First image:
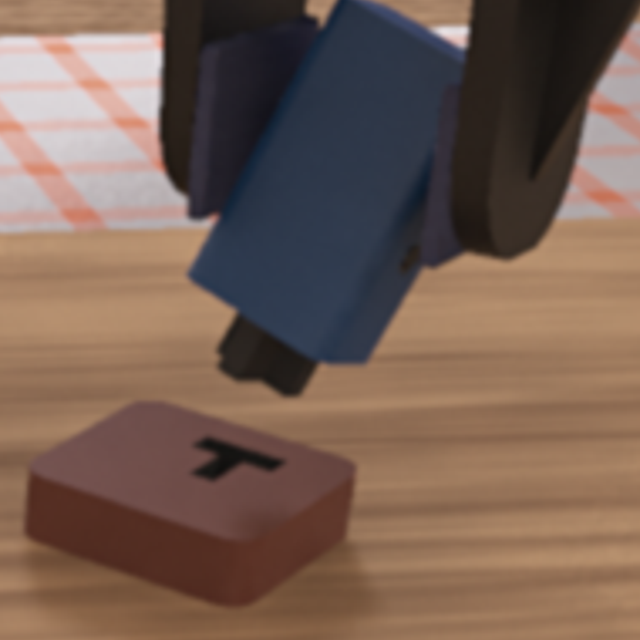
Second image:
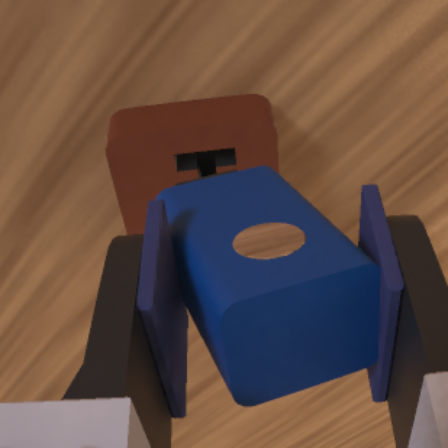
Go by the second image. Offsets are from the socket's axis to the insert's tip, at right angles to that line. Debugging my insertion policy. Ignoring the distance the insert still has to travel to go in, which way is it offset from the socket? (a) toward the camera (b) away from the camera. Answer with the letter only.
a
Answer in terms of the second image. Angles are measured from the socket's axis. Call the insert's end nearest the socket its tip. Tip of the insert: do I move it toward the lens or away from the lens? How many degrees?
Toward the lens, 18.6°
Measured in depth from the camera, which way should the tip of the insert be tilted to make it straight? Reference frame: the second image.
Toward the camera
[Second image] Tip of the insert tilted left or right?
Left
